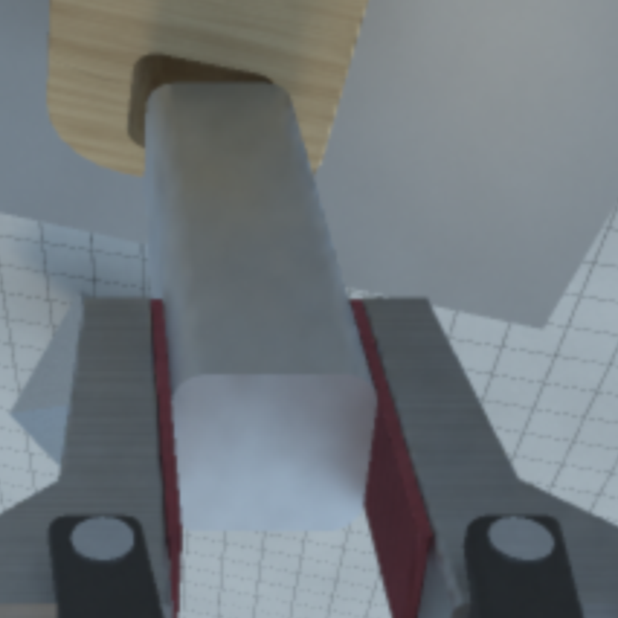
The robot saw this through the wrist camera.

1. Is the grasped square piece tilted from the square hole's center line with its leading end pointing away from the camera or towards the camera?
Away
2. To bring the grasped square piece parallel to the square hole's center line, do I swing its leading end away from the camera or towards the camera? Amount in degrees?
25 degrees towards
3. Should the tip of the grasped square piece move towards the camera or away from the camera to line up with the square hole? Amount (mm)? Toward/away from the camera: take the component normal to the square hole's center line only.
0.6 mm away
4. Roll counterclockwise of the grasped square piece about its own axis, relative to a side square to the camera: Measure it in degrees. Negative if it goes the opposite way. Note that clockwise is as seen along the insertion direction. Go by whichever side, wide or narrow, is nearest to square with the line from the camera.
-11
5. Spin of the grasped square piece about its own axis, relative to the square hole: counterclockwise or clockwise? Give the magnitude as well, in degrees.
5 degrees counterclockwise
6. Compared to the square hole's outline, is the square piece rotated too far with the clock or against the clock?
against
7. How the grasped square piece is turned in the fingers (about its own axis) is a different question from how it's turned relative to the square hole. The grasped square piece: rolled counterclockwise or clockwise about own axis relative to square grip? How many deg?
0 degrees
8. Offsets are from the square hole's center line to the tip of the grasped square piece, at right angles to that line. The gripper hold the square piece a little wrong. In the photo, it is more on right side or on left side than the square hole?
Right side
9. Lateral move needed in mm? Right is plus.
-3.0 mm
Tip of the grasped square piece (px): (216,149)
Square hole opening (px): (200,113)
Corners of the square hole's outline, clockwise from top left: (135,48), (284,78), (261,173), (124,144)
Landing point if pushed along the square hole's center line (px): (224,115)
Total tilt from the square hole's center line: 27 degrees
